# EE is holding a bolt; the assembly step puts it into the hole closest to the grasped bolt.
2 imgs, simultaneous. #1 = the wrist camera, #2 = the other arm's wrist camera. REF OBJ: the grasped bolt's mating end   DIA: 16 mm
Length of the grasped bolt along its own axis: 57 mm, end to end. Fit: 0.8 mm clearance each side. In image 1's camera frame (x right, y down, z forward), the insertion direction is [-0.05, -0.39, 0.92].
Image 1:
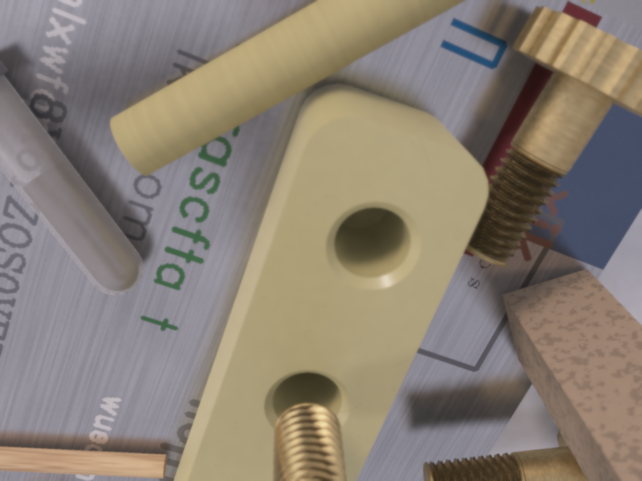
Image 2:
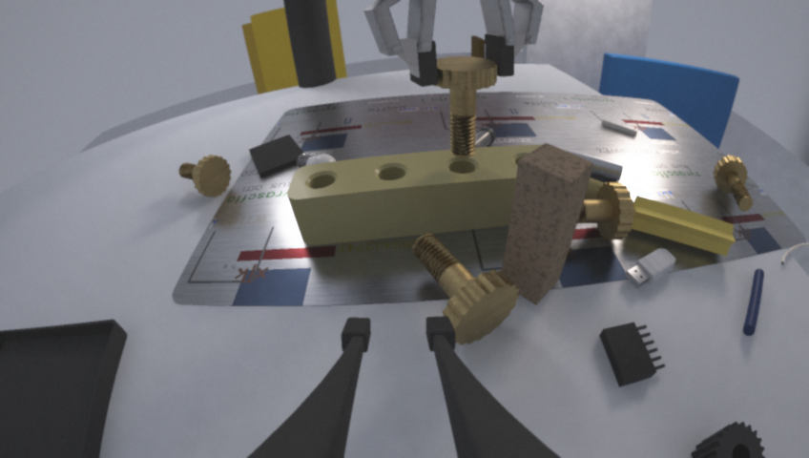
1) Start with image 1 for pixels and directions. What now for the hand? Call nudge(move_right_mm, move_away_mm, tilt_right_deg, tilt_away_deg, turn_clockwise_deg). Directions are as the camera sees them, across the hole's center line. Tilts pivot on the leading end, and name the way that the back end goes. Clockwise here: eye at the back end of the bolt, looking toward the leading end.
nudge(0.3, 0.3, 0, 0, 0)
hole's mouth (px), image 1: (307, 406)
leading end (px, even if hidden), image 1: (307, 428)
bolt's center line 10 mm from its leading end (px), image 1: (308, 457)
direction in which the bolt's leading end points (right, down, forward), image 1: [-0.05, -0.39, 0.92]
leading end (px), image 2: (462, 152)
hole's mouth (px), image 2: (462, 164)
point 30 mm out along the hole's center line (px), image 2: (462, 122)
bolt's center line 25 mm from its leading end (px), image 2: (463, 115)
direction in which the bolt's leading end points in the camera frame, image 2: [0.08, 0.76, 0.65]
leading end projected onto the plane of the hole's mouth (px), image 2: (462, 164)
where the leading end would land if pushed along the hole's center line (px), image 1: (306, 405)

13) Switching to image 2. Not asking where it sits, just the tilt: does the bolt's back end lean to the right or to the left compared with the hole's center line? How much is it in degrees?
0°
